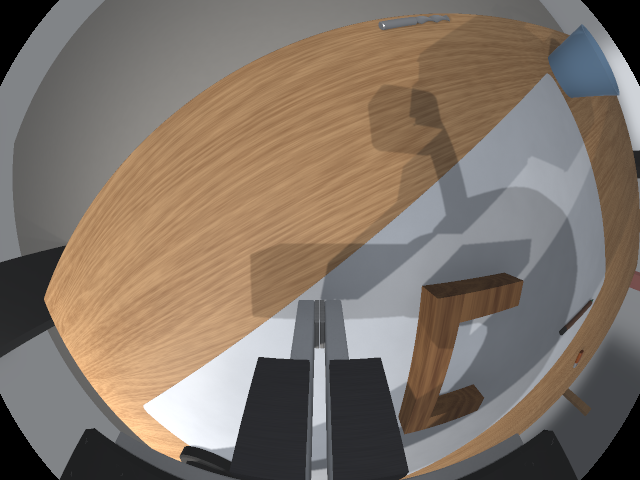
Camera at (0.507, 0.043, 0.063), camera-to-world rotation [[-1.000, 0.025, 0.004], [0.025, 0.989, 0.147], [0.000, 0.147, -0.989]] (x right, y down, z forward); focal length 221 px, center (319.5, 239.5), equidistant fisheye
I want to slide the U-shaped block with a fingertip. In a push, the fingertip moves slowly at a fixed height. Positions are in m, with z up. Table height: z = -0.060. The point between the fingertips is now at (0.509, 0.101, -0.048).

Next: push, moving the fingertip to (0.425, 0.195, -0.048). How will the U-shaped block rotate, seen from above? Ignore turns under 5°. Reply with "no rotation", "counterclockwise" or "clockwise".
counterclockwise
